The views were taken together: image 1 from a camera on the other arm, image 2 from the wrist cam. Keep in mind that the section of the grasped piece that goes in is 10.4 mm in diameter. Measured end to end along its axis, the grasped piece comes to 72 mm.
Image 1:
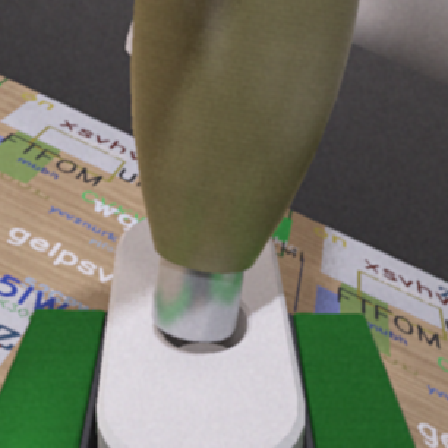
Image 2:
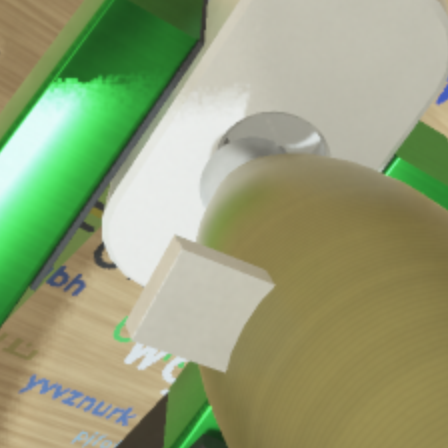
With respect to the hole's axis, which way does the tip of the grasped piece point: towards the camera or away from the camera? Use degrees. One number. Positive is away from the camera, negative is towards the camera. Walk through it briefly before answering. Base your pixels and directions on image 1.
If it were straight, the grasped piece would be seen about 50° from end-on
It's seen about 66° from end-on
Its rear end leans 66 - 50 = 16° away from the camera, so its tip points towards the camera
Answer: -16
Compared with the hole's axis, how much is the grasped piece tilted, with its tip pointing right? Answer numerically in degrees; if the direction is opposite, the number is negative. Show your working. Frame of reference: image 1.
Tip at (192, 322)
30 mm back along its center line: (233, 78)
If it were straight, that would be at (195, 95)
The difference has a component of 38.9 px right
At about 8.93 px/mm, that's 38.9 / 8.93 = 4.4 mm
Its rear end leans asin(4.4 / 30) = 8° that way, so its tip points left
Answer: -8
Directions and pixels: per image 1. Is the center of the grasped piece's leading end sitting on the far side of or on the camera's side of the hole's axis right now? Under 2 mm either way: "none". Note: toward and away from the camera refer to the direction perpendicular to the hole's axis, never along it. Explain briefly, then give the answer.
Image 1: tip at (192, 322), hole at (204, 318)
Image 2: tip at (247, 182), hole at (273, 161)
Let g be the gap along the axis, d the offset away from image 1's camera, and s the offset to the right in image 1
s ≈ -1.4 mm
In image 1 it looks -0.4 mm out along the axis: 0.77 g + 0.64 d + 0.01 s = -0.4
In image 2 it looks 2.2 mm out along the axis: 0.5 g - 0.74 d + 0.45 s = 2.2
Solving: g = 1.7 mm, d = -2.7 mm
Answer: Camera's side
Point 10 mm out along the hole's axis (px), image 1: (205, 251)
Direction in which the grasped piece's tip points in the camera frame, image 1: [-0.16, 0.98, 0.08]
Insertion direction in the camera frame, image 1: [-0.02, 0.93, 0.37]
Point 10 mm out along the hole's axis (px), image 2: (272, 212)
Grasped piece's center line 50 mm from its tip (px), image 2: (419, 424)
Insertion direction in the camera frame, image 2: [-0.14, -0.49, 0.86]
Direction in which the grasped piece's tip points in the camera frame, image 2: [-0.42, -0.33, 0.85]
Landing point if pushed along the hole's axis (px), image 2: (248, 174)
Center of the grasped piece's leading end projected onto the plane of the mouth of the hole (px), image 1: (192, 333)
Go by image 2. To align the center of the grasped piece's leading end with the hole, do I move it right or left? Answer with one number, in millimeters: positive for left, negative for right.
-2.6
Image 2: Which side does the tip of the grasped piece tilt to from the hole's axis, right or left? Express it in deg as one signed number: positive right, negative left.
-16
